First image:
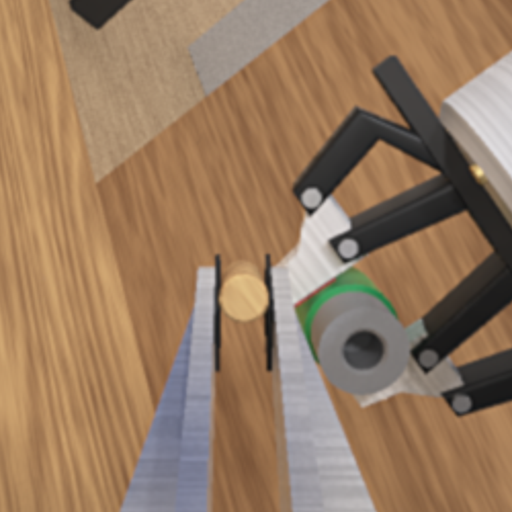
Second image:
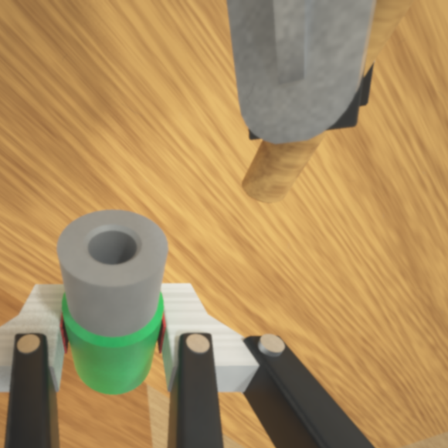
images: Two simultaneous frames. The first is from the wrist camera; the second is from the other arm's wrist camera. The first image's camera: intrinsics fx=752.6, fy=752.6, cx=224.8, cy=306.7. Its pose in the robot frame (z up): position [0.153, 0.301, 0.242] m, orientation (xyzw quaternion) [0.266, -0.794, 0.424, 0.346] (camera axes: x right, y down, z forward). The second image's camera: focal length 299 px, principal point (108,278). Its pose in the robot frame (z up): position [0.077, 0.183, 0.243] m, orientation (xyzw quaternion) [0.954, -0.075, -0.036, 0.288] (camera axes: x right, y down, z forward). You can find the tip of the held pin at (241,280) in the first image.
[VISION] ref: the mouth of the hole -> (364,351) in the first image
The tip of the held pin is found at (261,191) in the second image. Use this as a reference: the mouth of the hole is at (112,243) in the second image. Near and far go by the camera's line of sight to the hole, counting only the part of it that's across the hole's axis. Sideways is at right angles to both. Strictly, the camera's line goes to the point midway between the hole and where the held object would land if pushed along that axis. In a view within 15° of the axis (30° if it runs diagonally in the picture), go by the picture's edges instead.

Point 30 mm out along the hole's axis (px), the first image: (392,399)
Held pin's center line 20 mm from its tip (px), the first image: (243,291)
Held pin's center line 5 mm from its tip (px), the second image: (274,168)
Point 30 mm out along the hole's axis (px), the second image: (111,37)
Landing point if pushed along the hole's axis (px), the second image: (256,203)
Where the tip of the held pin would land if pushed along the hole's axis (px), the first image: (241,277)
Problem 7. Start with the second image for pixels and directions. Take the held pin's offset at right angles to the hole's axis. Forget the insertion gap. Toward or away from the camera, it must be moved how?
Toward the camera
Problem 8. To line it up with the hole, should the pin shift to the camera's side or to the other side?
the camera's side
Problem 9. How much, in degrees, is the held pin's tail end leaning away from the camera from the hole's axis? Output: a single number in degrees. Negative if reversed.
-1.7
